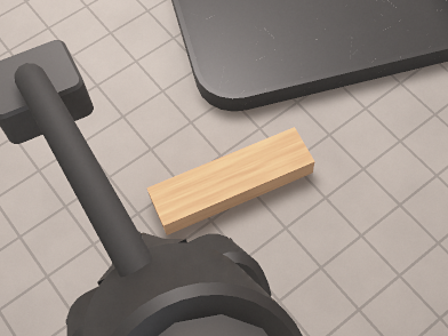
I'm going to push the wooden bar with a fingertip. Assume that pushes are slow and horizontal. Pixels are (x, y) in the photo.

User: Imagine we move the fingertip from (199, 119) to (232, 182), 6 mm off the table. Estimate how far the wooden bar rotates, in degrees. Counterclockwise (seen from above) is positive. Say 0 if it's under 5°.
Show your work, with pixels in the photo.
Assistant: In the photo, it goes mostly down.
The center of mass is at (231, 180).
The push's line passes through the center of mass.
Pushing down, through the center of mass, slides it with almost no turn.
Answer: 0
